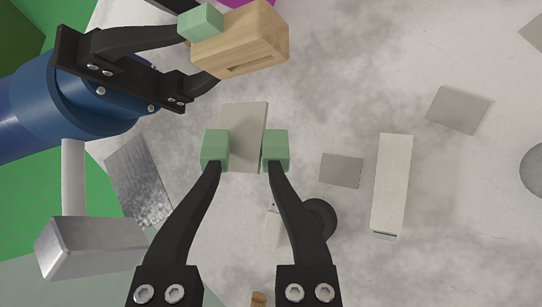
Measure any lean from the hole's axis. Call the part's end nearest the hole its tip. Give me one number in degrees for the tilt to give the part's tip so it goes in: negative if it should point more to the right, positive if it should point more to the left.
+7°

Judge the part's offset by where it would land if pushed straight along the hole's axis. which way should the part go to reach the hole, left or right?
right

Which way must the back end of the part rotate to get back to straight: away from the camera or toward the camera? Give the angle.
Toward the camera, 2°

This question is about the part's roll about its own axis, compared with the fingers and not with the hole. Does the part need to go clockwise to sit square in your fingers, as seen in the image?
Yes

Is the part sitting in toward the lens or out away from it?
in

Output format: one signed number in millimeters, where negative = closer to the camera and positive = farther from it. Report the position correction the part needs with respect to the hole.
4.2
